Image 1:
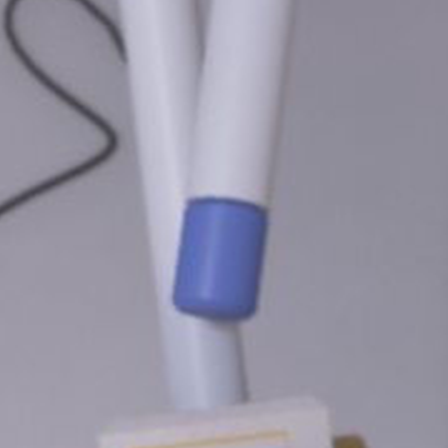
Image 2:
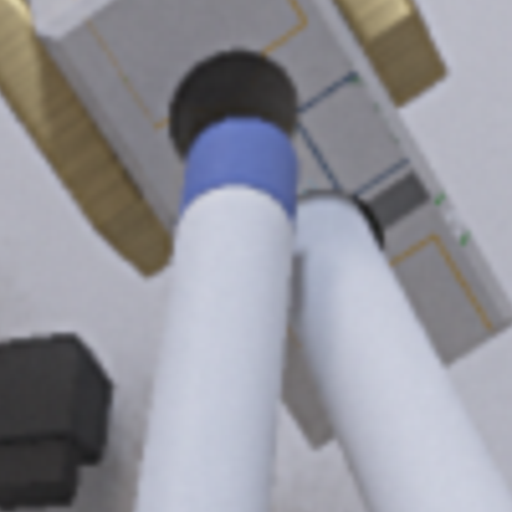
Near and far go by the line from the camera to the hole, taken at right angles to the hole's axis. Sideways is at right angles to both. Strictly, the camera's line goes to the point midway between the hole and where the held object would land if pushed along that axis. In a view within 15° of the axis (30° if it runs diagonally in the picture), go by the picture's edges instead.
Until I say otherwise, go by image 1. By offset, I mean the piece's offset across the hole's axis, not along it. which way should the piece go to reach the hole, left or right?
left
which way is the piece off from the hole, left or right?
right
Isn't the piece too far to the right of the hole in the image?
Yes
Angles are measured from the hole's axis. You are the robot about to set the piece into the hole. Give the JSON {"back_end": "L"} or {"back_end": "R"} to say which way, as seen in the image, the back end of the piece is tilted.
{"back_end": "R"}
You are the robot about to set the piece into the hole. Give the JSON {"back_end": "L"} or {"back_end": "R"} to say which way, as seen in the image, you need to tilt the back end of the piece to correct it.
{"back_end": "L"}
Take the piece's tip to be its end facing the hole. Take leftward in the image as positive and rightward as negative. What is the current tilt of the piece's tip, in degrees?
15°
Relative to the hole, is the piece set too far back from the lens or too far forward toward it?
Too far back from the lens, 1 mm.
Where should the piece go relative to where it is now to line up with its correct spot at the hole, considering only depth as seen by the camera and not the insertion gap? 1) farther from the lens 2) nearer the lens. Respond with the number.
2
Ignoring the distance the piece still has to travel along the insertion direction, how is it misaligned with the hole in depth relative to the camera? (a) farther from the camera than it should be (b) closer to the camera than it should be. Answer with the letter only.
a
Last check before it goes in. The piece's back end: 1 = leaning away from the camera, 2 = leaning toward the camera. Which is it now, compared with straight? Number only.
1
